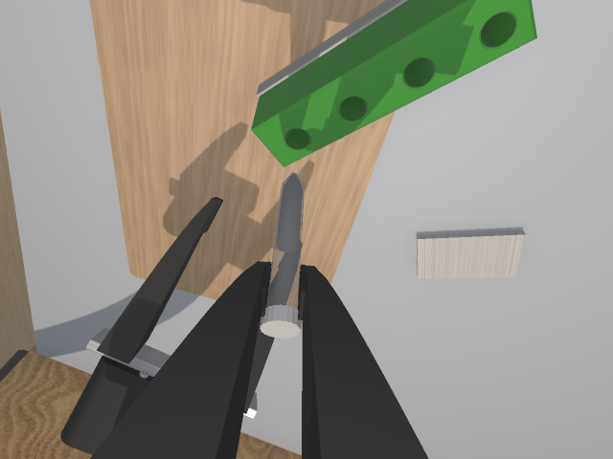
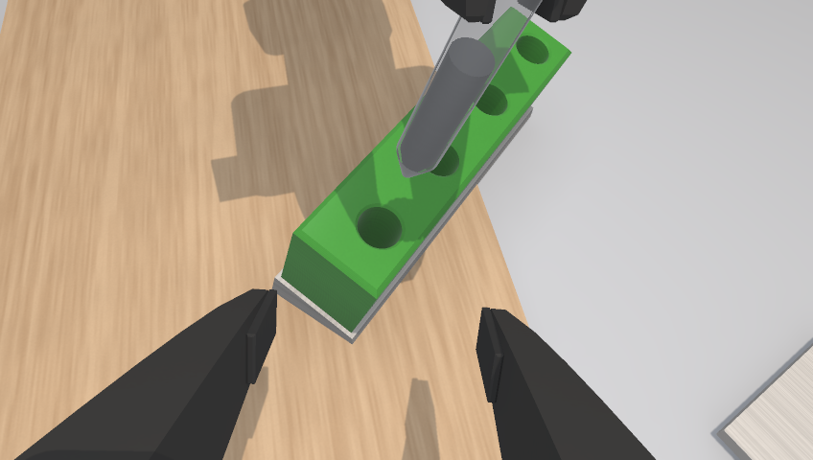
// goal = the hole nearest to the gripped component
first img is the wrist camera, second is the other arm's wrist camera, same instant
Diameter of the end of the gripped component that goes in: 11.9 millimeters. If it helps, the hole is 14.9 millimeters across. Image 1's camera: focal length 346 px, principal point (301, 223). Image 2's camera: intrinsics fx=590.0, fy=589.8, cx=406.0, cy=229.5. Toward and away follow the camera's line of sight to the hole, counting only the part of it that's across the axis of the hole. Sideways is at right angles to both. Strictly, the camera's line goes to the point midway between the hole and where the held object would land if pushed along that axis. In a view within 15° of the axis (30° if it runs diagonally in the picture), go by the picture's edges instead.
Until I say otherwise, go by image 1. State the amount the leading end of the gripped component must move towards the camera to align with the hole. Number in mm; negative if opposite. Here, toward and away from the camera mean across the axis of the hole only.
-1.1
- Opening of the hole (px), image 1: (297, 140)
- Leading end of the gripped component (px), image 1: (293, 174)
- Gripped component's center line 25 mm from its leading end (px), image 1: (291, 207)
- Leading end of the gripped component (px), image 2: (406, 173)
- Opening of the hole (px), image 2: (380, 226)
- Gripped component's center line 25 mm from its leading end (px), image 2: (435, 121)
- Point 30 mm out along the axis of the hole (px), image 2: (406, 181)
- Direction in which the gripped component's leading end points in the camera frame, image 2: [-0.28, 0.41, 0.87]
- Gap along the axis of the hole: 32.7 mm
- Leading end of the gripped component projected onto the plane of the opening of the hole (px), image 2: (378, 223)
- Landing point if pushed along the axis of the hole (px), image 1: (297, 138)
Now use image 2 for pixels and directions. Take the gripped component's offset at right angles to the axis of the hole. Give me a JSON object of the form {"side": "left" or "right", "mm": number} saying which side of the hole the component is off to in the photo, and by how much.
{"side": "left", "mm": 0.9}
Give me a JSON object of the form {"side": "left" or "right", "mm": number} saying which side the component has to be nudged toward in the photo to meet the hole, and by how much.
{"side": "right", "mm": 0.9}
